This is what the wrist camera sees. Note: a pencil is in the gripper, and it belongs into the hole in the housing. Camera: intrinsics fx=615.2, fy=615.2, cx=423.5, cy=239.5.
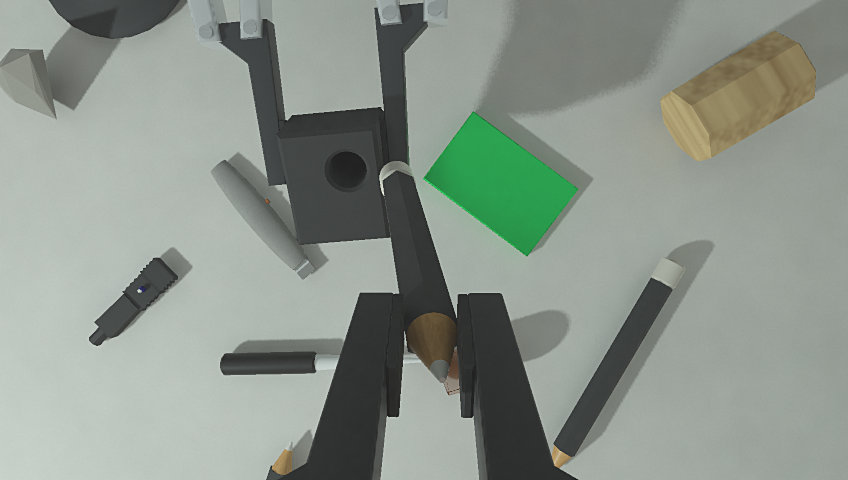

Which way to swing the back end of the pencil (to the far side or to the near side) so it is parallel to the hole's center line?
Far side

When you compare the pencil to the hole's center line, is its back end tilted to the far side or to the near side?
Near side

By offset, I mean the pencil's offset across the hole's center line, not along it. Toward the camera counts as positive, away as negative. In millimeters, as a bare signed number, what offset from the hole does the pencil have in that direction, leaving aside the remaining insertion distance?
4.6

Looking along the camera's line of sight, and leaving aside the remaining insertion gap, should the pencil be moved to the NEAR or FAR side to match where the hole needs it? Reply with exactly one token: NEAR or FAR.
FAR

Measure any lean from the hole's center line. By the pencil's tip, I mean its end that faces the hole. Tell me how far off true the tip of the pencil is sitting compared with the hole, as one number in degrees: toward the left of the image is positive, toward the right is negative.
6.0°

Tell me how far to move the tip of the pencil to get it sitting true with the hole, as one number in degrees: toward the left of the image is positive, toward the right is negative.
-6.0°
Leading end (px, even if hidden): (396, 176)
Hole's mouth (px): (347, 171)
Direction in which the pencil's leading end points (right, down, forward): [-0.11, -0.39, 0.91]
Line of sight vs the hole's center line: 20.7 deg
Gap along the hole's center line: 5.0 mm
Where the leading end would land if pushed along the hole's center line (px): (397, 171)
